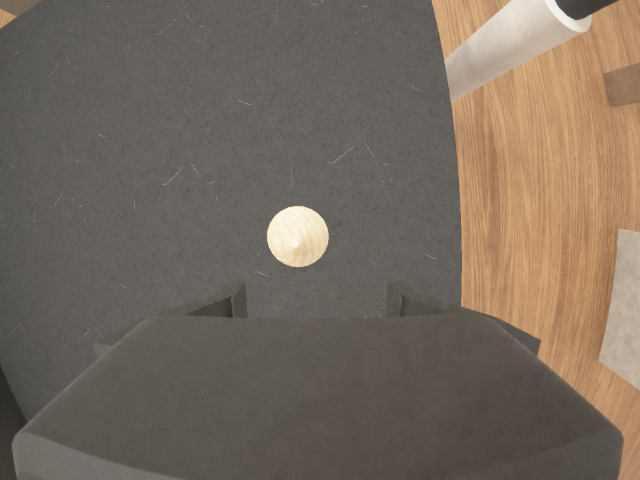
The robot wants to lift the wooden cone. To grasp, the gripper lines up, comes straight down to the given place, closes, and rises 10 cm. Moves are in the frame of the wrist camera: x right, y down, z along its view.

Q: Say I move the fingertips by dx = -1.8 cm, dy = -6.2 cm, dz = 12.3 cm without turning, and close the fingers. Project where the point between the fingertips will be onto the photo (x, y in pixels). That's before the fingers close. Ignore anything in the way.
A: (297, 200)

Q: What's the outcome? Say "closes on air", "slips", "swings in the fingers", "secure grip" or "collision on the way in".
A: closes on air
